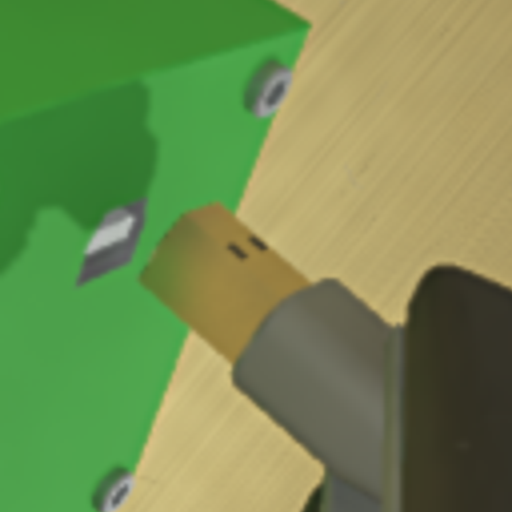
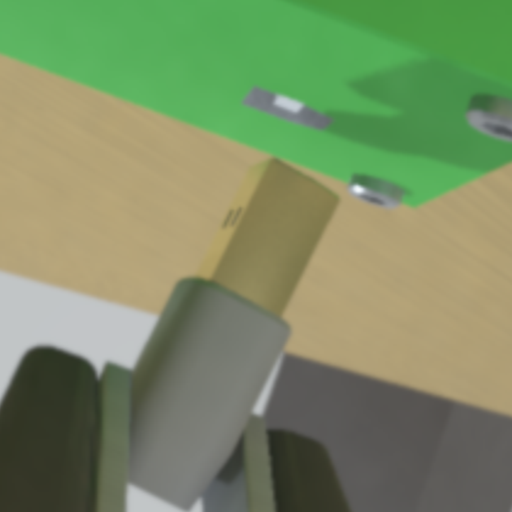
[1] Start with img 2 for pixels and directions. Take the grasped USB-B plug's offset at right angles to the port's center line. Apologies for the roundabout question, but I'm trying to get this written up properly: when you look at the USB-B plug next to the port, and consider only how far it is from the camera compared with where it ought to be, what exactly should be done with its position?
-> Move it closer to the camera
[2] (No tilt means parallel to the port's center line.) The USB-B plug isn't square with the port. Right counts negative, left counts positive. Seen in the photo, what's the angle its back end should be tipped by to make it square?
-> -7.5°
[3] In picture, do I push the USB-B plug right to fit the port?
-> No
